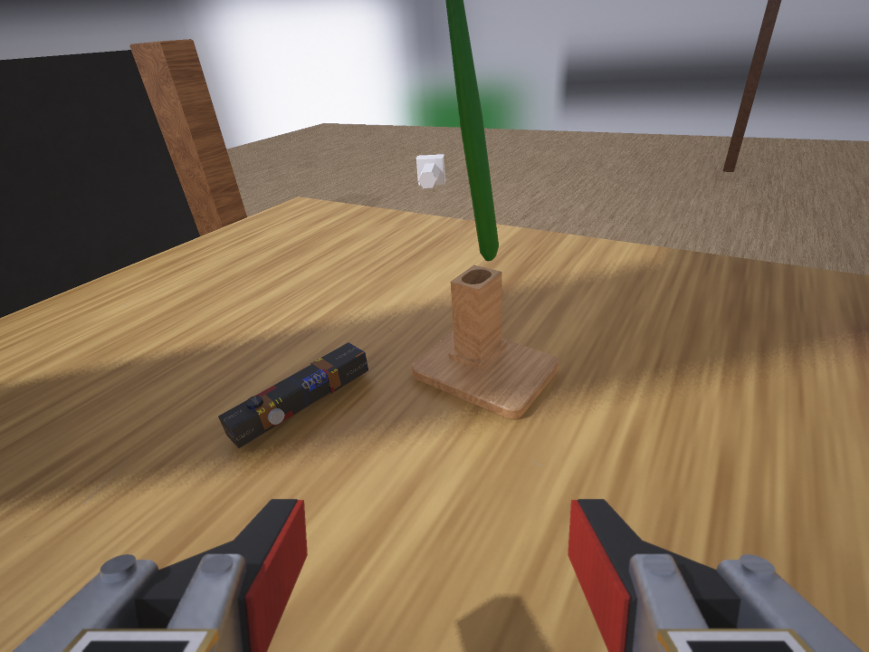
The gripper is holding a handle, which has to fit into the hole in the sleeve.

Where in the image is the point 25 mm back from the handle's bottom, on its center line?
(482, 199)
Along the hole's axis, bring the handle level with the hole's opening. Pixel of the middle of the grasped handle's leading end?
(490, 273)
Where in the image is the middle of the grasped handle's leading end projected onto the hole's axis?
(476, 260)
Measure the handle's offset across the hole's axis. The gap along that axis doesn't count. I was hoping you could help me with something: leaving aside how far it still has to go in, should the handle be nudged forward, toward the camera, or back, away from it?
forward
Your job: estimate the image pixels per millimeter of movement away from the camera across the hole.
1.1
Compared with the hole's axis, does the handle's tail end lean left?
yes
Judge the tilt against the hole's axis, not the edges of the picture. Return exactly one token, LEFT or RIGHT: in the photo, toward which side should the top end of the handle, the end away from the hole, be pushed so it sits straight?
RIGHT
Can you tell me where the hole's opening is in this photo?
(476, 276)
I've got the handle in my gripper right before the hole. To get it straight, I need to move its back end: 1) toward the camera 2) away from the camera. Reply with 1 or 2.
2
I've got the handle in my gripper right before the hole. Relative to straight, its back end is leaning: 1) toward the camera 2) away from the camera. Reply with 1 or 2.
1
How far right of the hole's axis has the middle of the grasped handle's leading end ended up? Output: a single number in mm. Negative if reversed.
+6
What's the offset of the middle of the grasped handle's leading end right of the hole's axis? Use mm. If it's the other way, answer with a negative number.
+6
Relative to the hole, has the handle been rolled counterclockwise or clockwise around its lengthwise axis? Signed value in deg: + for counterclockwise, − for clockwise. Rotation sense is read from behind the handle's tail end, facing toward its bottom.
+4
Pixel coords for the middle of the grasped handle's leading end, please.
(490, 257)
